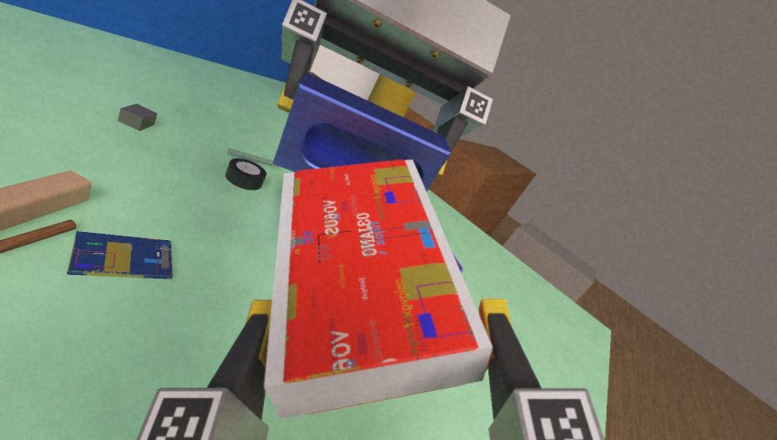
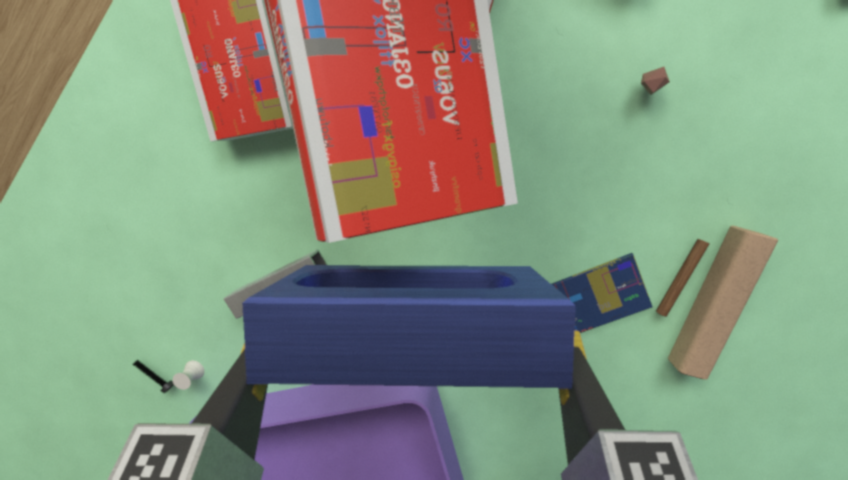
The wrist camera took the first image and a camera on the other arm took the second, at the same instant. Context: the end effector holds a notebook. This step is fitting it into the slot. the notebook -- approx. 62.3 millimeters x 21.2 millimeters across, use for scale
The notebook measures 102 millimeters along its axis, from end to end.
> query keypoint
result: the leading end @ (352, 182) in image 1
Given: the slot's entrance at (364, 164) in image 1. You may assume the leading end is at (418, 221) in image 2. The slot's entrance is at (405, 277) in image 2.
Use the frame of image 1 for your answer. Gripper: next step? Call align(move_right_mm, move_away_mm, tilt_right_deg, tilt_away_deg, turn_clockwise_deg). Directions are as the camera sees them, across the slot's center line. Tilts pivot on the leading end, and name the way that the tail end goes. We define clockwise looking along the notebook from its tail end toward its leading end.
align(4.8, -2.3, -9, -3, 27)
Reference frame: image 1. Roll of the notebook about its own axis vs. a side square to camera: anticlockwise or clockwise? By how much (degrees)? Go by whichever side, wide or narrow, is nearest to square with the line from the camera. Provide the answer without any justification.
3° clockwise
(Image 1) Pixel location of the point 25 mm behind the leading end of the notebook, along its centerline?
(357, 214)
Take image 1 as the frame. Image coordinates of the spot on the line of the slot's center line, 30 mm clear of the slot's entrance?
(361, 193)
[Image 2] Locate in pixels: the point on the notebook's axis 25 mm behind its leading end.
(404, 140)
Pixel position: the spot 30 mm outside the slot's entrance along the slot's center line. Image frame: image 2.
(404, 179)
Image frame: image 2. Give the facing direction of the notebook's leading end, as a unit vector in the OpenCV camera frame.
[0.17, 0.98, 0.11]
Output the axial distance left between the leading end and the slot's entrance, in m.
0.0170
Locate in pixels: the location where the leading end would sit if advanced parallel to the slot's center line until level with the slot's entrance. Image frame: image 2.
(418, 275)
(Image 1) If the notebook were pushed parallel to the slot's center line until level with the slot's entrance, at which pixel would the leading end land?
(354, 166)
